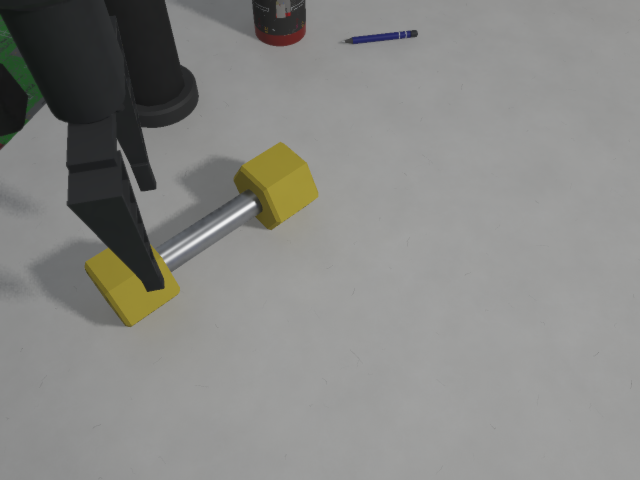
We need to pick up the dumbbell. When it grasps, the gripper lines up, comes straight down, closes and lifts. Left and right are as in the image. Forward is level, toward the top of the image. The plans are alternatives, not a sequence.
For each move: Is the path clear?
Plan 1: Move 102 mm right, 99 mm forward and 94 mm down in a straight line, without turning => No.
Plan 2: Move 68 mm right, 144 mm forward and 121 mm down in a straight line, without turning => No.
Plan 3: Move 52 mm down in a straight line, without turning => Yes.
